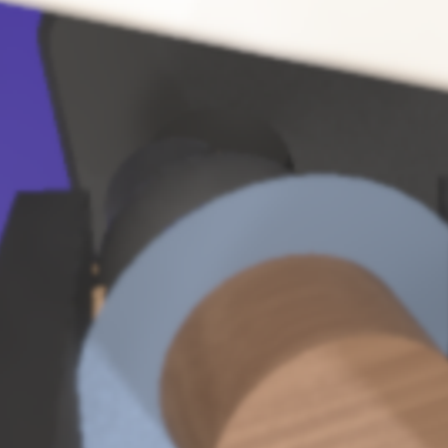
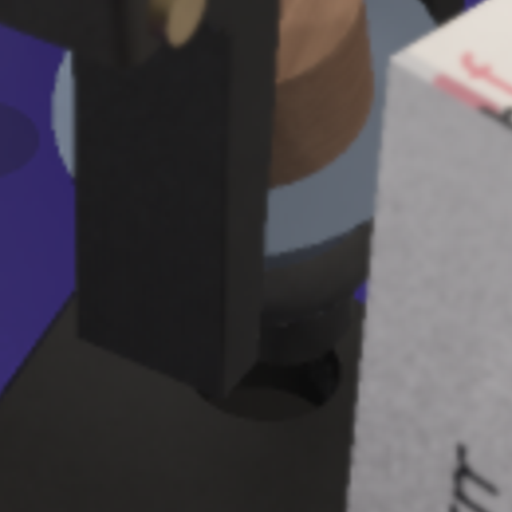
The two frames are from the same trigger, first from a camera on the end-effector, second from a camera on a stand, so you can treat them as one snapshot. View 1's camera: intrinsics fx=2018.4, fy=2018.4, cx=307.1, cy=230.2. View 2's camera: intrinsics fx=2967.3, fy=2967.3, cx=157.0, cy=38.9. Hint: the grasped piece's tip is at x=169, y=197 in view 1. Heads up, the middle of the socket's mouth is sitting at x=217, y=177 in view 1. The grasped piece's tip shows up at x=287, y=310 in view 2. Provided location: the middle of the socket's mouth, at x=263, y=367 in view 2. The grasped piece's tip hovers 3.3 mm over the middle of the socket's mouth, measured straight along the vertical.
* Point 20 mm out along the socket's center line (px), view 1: x=216, y=293
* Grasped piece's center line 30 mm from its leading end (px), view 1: x=288, y=375
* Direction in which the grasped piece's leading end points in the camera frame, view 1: [-0.33, -0.42, 0.84]
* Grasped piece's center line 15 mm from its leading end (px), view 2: x=270, y=205
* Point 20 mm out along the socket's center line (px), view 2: x=276, y=179
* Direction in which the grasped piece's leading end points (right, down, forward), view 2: [0.13, 0.62, 0.77]
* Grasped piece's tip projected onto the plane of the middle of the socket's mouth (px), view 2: x=285, y=340
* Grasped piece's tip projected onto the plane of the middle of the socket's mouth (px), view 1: x=170, y=180
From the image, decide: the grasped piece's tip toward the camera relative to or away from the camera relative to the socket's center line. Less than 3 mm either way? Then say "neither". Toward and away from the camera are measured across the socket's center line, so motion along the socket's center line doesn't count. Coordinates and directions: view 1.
neither
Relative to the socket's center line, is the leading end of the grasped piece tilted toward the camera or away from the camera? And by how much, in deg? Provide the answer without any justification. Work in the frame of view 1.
Away, 1.3°
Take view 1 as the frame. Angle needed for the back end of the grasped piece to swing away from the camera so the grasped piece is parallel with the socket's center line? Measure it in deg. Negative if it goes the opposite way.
1.3
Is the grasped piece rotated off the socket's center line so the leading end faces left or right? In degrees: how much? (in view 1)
Left, 17.5°
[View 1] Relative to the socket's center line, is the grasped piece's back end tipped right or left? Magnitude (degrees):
Right, 17.5°
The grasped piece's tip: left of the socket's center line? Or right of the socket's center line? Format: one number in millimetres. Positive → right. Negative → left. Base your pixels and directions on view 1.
-4.0
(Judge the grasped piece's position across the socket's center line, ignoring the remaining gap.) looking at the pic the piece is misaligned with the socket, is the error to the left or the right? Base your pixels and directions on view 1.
to the left
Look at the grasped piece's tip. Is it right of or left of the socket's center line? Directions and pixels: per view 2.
Right
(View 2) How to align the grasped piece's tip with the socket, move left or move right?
Left
